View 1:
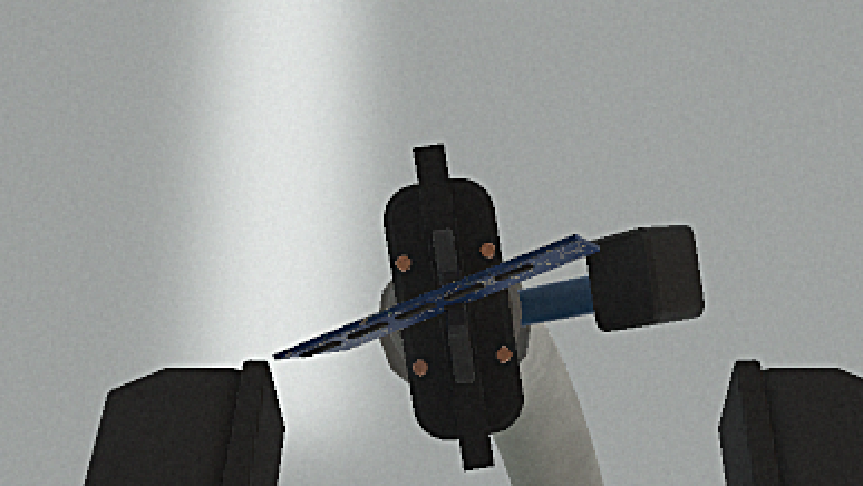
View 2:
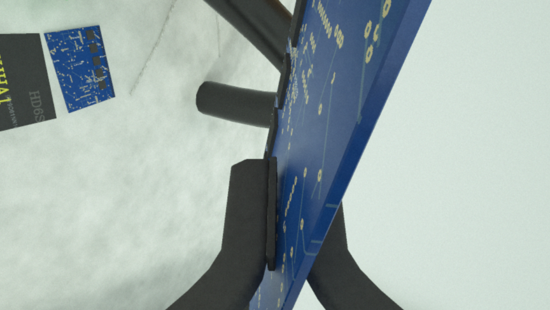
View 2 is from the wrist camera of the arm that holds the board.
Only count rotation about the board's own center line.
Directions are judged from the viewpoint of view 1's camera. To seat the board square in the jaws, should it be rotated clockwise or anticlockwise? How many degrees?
clockwise, 11.7 deg
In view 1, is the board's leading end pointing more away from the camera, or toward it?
toward
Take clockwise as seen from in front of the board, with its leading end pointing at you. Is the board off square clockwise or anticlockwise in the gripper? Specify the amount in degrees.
anticlockwise, 11.7 deg
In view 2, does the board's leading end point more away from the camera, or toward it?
away
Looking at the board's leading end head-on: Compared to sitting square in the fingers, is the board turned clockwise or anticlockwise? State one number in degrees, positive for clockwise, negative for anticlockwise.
-11.7
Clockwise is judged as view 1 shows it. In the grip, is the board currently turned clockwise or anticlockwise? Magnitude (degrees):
anticlockwise, 11.7 deg
